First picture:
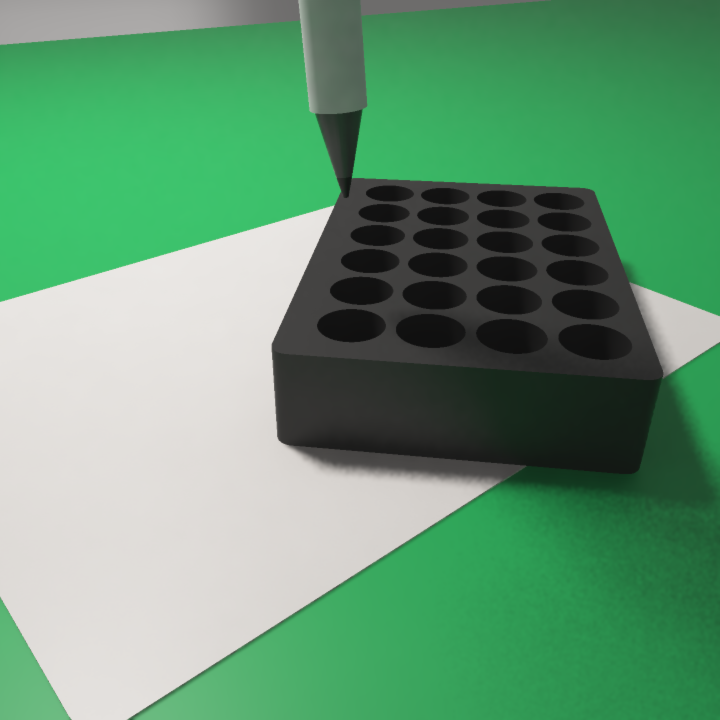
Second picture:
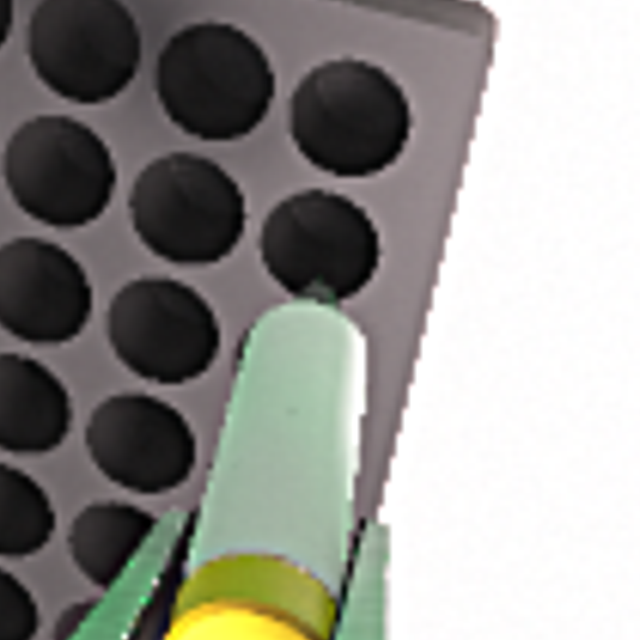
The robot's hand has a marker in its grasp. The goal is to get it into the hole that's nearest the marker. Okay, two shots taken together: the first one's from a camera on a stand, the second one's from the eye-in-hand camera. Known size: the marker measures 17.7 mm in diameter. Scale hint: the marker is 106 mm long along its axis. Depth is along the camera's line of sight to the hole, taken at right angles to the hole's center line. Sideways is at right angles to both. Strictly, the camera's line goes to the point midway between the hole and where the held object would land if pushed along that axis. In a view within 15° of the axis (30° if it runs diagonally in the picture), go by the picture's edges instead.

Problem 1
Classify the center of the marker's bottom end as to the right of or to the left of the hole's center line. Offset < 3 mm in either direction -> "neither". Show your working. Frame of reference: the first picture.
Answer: Leading end at (345, 197), hole at (361, 290)
Gap along the axis ≈ 36.9 mm
Pushed straight in, it lands at (346, 299)
Its miss has a component of 15.1 px to the left
Scale that way ≈ 2.84 px/mm
Offset = 15.1 / 2.84 = 5.3 mm
Final answer: left
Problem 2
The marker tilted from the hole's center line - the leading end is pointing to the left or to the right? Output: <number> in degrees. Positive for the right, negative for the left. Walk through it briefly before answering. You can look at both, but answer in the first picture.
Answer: Leading end at (345, 197)
50 mm back along its center line: (331, 29)
If it were straight, that would be at (345, 29)
The difference has a component of 13.4 px to the left
At about 3.45 px/mm, that's 13.4 / 3.45 = 3.9 mm
Its back end leans asin(3.9 / 50) = 4° that way, so its leading end points to the right
Final answer: +4
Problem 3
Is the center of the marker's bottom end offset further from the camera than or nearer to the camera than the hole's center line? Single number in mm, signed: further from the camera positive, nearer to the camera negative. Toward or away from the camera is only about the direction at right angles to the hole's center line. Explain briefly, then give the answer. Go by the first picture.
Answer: The first picture: leading end at (345, 197), hole at (361, 290)
The second picture: leading end at (320, 282), hole at (319, 247)
Let g be the gap along the axis, d the offset away from the first picture's camera, and s the offset to the right in the first picture
s ≈ -5.3 mm
In the first picture it looks 29.9 mm out along the axis: 0.9 g + 0.44 d = 29.9
In the second picture it looks 5.2 mm out along the axis: 0.36 g + 0.88 d + 0.31 s = 5.2
Solving: g = 36.8 mm, d = -7.3 mm
Final answer: -7.3
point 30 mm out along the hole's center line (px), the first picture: (362, 209)
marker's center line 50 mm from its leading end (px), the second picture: (292, 426)
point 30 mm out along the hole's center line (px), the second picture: (292, 303)
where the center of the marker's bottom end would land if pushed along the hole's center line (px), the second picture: (350, 215)
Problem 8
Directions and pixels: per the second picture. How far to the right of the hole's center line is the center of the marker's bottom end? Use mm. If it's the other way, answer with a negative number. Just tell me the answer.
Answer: +2.8
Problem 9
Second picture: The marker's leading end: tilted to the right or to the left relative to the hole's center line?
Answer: left
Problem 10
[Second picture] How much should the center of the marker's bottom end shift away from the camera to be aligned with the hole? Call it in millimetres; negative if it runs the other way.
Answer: +8.5
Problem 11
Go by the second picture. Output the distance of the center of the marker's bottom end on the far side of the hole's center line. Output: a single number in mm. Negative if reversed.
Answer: -8.5
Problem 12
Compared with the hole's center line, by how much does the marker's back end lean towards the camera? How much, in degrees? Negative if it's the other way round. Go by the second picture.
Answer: -1
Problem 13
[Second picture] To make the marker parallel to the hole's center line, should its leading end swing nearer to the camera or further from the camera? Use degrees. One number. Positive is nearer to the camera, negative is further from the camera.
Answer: -1
